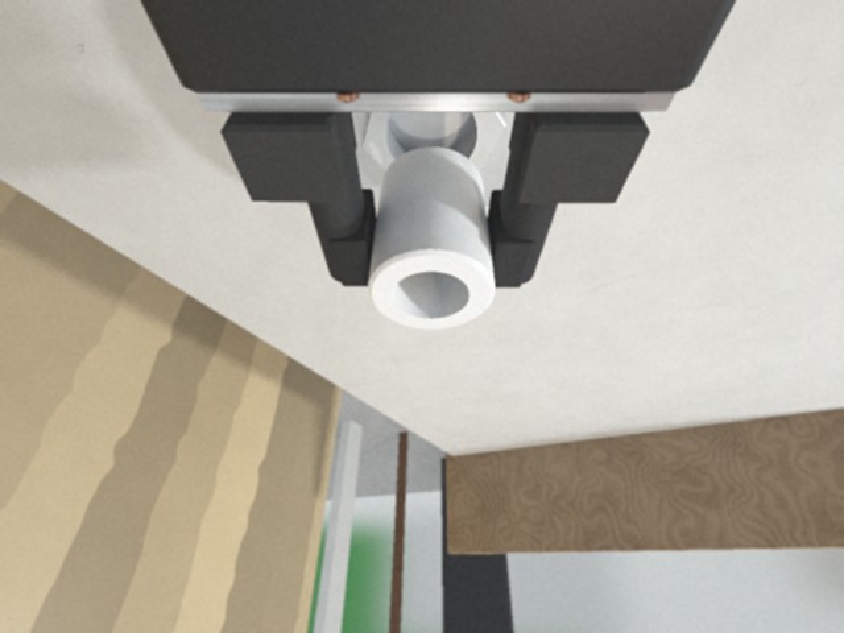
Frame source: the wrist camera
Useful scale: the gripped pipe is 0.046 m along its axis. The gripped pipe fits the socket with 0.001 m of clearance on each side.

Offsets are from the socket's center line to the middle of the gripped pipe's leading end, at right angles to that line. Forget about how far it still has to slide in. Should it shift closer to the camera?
No
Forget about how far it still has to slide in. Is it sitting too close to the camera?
Yes
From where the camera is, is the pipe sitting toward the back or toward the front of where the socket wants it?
front
